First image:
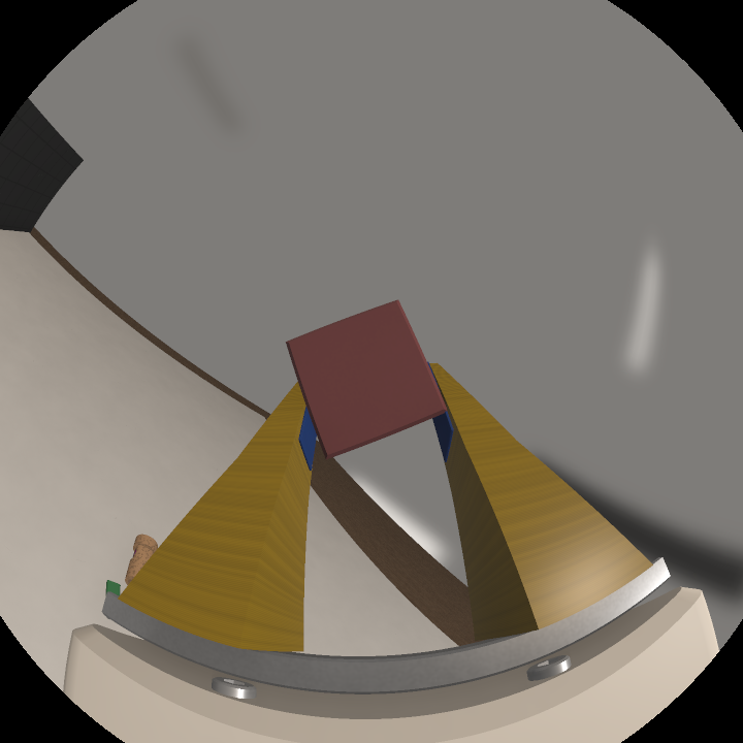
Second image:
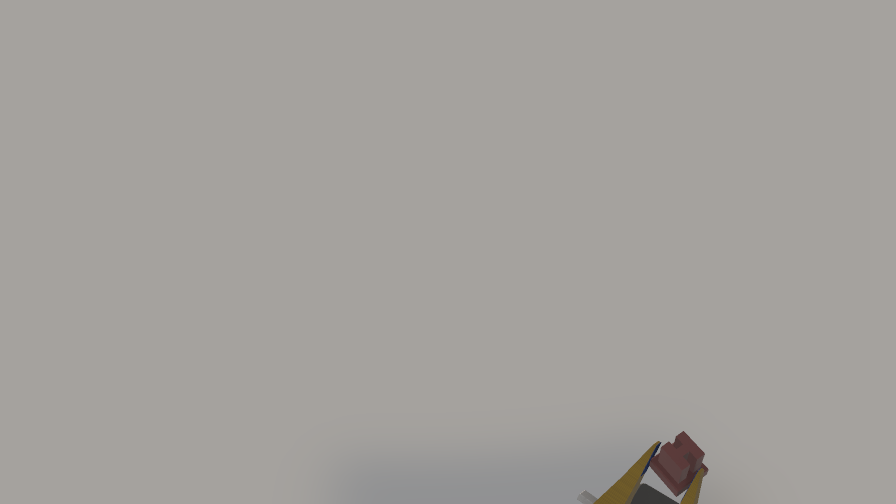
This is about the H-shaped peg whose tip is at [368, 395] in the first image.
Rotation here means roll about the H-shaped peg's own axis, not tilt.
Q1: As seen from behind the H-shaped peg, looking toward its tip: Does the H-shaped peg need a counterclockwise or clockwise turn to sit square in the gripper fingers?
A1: clockwise

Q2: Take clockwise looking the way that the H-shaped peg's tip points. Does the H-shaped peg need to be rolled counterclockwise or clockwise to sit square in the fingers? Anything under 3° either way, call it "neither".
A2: clockwise

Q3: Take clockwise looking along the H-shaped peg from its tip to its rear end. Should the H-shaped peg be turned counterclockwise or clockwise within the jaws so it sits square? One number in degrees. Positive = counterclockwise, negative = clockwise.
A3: 18
